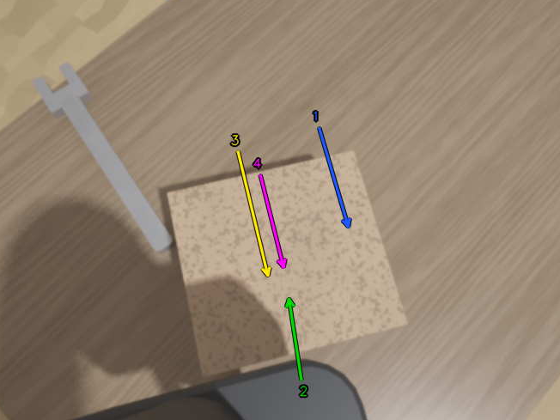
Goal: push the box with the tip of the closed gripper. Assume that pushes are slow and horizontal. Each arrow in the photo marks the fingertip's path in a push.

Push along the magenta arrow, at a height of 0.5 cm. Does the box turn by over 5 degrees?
No

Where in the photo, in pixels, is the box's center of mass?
(283, 267)

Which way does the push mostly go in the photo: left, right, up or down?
down
